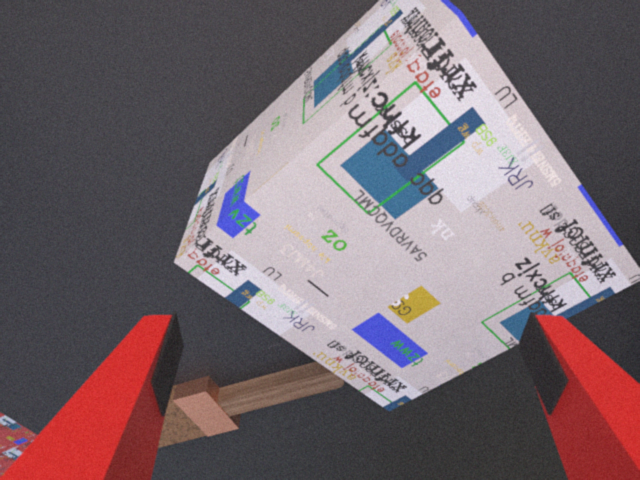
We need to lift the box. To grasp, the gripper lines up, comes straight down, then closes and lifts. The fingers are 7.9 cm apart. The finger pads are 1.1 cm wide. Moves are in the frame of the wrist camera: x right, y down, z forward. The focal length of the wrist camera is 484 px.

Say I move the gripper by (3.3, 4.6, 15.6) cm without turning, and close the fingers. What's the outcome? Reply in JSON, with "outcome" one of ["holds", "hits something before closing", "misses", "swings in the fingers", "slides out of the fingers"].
{"outcome": "slides out of the fingers"}
